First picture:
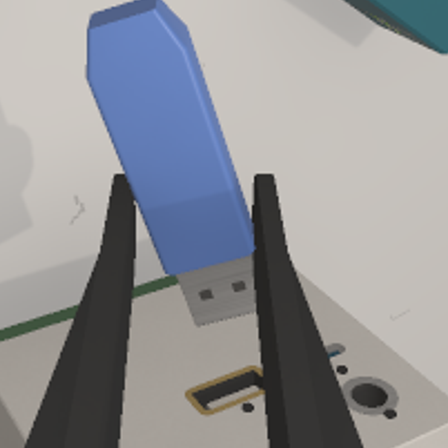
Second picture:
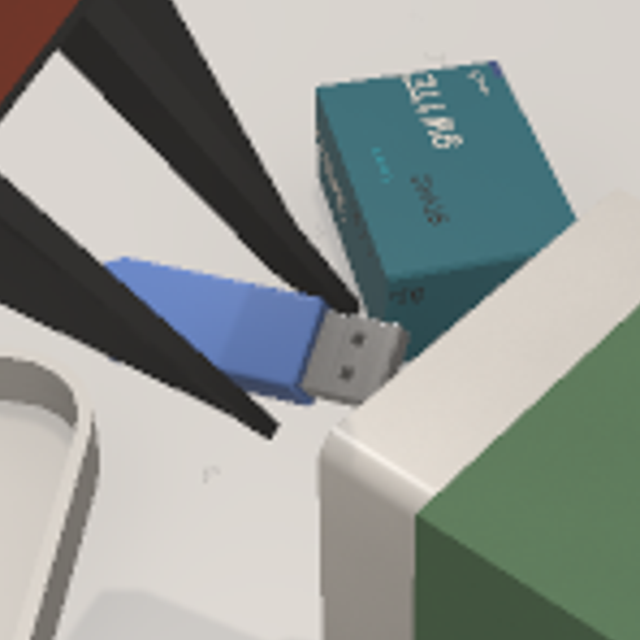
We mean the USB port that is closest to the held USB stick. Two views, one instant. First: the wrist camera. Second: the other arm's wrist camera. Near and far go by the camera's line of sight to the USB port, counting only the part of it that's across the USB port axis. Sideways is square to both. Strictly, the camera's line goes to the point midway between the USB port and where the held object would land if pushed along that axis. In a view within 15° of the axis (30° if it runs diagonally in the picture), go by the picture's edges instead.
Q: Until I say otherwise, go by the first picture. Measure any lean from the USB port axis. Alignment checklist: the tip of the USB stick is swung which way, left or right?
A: right
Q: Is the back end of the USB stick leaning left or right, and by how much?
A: Left, 17°
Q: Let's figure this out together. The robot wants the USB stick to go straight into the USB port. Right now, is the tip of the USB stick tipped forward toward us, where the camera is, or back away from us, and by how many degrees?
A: Back away from us, 2 degrees.
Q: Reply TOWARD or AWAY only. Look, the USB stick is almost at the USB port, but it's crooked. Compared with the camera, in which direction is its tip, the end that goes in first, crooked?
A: AWAY
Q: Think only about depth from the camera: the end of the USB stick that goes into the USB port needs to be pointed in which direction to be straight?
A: Toward the camera
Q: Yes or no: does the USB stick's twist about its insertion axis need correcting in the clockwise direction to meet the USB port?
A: No
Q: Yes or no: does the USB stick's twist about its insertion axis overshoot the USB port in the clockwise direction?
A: Yes
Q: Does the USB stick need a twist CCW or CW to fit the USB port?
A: It needs a 30° twist CCW.
